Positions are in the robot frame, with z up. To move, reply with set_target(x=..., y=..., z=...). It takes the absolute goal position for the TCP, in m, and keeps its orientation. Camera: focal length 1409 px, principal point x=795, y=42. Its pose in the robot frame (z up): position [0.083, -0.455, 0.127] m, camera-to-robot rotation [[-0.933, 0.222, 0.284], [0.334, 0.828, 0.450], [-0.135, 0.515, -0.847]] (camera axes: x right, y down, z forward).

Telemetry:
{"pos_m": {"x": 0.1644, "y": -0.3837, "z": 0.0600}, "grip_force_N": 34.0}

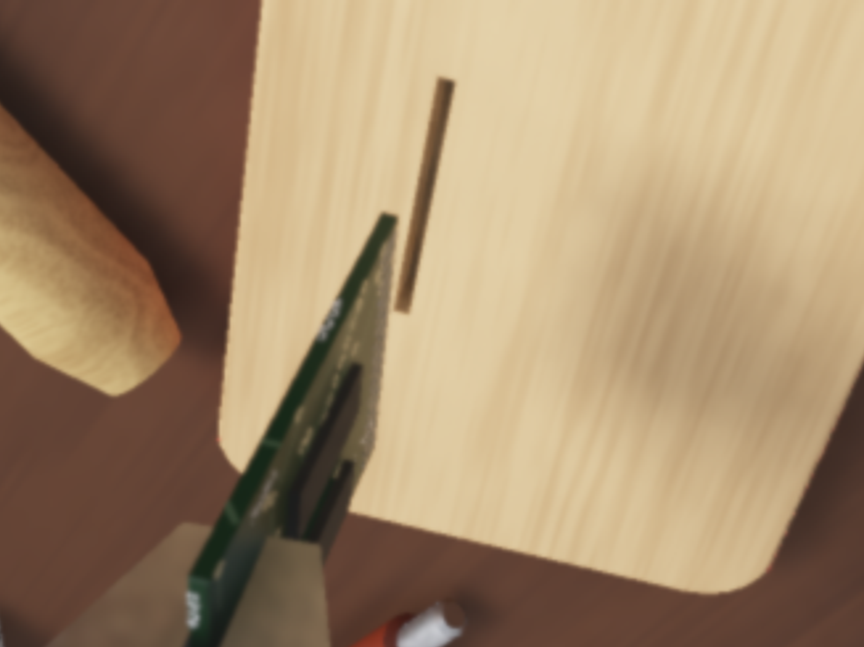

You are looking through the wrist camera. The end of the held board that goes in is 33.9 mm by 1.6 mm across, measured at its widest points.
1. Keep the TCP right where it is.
set_target(x=0.1644, y=-0.3837, z=0.0600)
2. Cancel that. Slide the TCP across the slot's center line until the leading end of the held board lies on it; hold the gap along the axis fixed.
set_target(x=0.1662, y=-0.3838, z=0.0601)
